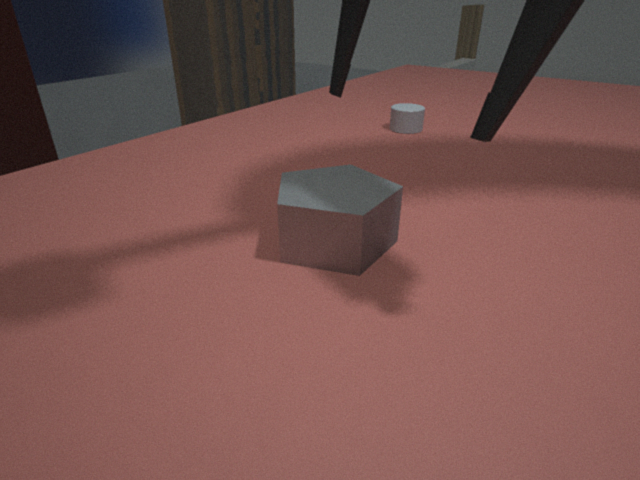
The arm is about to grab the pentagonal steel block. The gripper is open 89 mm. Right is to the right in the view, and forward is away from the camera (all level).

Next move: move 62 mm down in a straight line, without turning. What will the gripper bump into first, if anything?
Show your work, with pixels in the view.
Path of the gripper's tip: [394, 114] to [384, 235]
Height above the table: 84 mm to 22 mm
After 47 mm, a finger hits the pentagonal steel block at [338, 181].
Answer: The pentagonal steel block
